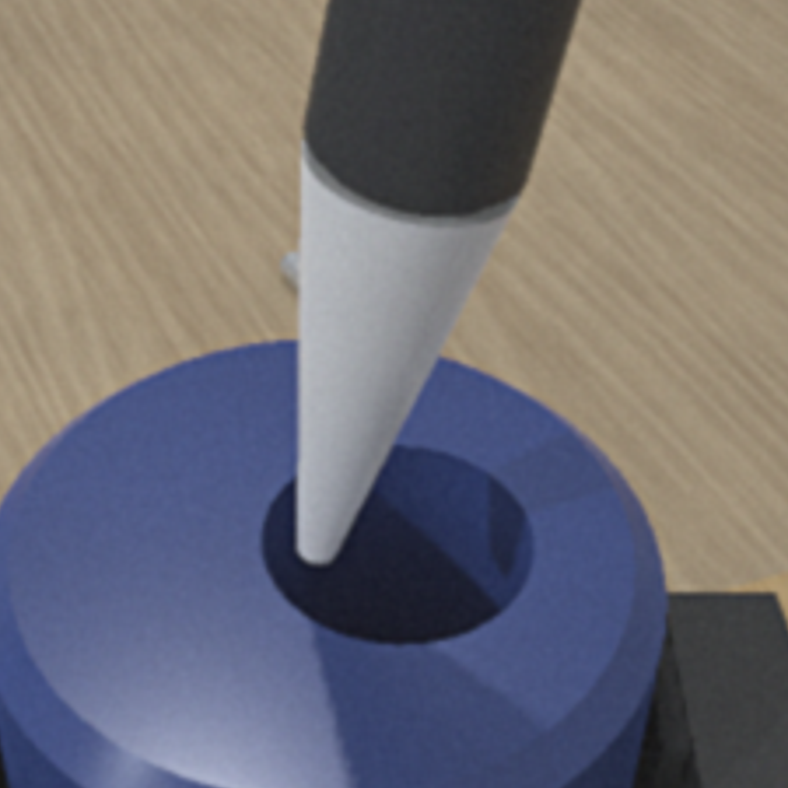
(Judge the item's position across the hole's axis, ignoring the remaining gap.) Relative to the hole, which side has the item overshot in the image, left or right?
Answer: Left
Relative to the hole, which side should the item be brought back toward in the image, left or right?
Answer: Right
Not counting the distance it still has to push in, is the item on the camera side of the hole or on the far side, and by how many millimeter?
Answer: On the camera side, 3.0 mm.
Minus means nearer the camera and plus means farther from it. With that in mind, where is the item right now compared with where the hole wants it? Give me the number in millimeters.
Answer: -3.0 mm
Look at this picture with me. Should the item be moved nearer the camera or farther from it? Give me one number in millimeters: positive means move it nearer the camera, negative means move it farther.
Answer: -3.0 mm
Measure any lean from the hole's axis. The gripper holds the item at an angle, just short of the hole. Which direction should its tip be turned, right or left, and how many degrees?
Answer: Right, 10 degrees
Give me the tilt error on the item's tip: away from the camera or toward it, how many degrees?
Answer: Toward the camera, 5°
